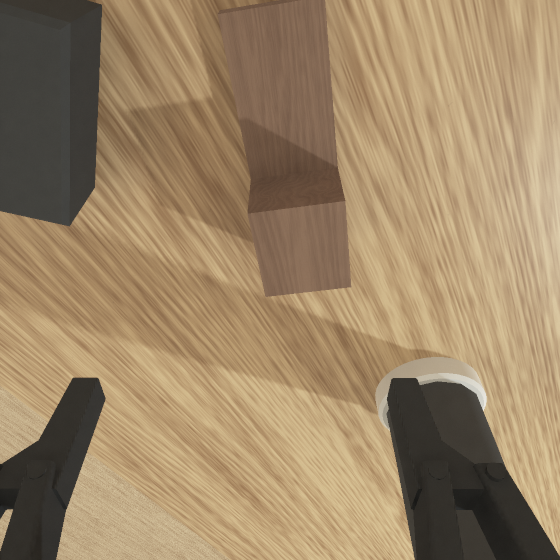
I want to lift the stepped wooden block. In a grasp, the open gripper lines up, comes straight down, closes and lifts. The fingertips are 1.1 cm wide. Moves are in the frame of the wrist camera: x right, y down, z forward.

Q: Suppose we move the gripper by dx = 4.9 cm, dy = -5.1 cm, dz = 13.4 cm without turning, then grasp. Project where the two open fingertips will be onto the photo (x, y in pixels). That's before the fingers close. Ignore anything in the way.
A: (267, 253) and (419, 254)

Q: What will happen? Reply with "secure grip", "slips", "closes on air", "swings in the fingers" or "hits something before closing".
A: hits something before closing

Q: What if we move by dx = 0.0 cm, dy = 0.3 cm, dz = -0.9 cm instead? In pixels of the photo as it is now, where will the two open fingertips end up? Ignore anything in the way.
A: (90, 406) and (395, 406)

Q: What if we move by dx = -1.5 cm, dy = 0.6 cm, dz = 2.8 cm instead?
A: (90, 388) and (333, 389)

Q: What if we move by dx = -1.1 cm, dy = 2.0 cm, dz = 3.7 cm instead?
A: (108, 419) and (339, 419)
